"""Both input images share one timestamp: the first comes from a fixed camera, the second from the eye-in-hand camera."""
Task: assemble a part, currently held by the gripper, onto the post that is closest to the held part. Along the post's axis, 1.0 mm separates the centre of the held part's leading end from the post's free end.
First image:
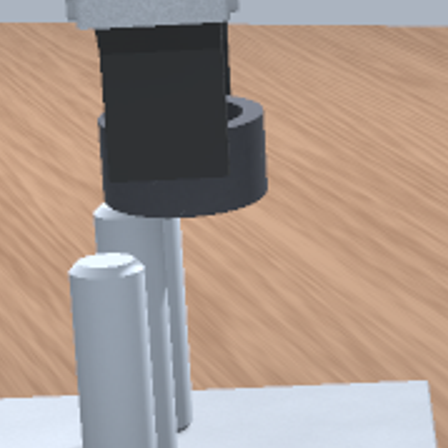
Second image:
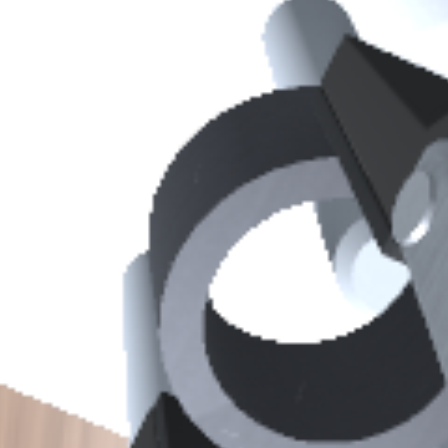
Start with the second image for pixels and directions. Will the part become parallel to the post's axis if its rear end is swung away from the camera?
yes

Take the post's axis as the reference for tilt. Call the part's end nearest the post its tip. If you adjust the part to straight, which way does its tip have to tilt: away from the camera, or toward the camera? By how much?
Toward the camera, 3 degrees

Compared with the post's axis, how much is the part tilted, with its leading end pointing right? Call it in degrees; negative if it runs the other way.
-2

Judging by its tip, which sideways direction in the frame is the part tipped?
Left

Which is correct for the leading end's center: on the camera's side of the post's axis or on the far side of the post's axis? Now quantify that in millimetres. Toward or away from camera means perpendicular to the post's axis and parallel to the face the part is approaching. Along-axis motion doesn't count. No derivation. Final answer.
7.8 mm to the camera's side
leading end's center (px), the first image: (185,195)
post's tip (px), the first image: (127,203)
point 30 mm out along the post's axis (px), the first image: (115,39)
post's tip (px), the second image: (401,273)
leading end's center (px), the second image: (304,234)
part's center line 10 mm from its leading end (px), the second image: (324,290)
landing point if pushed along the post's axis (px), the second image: (302,228)
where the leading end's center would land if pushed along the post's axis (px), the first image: (186,200)
